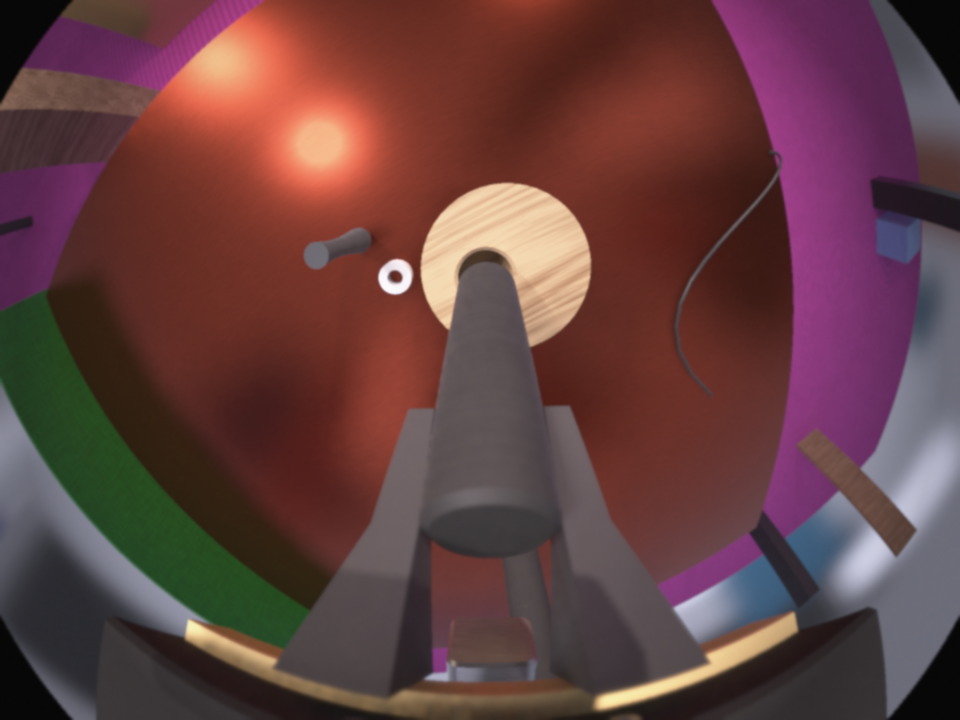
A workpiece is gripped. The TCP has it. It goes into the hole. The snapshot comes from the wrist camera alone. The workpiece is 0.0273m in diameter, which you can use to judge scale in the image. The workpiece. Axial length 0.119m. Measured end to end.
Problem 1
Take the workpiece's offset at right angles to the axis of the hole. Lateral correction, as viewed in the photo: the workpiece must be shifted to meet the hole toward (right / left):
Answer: Right

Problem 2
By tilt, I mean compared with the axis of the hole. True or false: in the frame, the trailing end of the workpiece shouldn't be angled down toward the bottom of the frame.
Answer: True

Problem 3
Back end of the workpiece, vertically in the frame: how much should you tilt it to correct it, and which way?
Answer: 9°, up

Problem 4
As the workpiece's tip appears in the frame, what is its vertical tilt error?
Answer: Tip tilted up

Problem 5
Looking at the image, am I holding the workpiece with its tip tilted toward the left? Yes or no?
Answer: No

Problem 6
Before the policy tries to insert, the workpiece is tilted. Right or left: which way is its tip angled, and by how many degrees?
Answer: Right, 5 degrees
